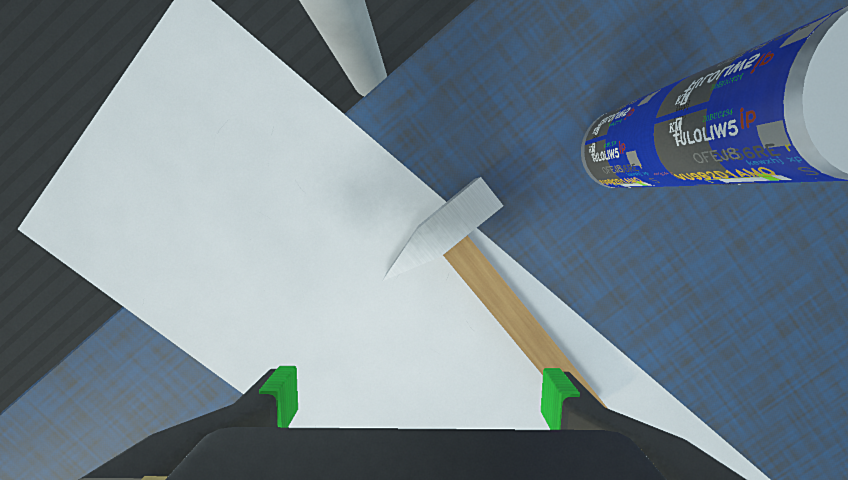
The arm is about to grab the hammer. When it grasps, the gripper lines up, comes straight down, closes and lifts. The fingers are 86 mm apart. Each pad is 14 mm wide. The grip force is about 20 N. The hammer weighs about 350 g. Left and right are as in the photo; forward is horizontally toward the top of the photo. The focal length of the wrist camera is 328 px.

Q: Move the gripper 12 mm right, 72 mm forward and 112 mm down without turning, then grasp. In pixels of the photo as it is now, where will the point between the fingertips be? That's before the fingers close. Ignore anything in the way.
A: (439, 188)

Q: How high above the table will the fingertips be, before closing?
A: 14 mm

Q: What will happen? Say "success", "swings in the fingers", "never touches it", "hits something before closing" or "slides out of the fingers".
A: slides out of the fingers

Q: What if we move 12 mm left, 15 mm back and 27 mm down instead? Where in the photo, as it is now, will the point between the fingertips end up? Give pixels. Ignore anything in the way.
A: (392, 385)

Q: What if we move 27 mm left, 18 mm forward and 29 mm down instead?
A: (358, 310)
